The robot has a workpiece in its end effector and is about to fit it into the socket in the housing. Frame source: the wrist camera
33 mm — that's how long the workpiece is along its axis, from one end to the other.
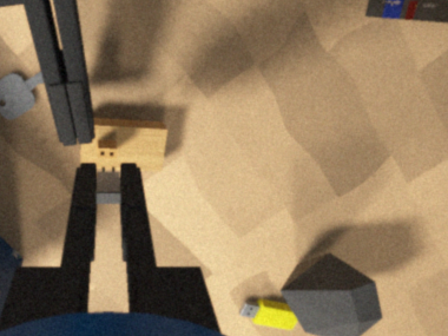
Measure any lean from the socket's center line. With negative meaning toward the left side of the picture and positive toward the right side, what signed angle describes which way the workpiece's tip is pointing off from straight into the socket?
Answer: +3°
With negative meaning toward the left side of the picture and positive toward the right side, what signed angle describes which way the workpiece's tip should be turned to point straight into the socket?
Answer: -3°
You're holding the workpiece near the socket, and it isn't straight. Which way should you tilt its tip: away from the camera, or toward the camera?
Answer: away
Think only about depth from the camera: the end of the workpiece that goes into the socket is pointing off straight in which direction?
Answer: Toward the camera
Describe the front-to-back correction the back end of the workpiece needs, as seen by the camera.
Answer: Leaning toward the camera
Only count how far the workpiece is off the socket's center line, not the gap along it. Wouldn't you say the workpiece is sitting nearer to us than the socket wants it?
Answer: No
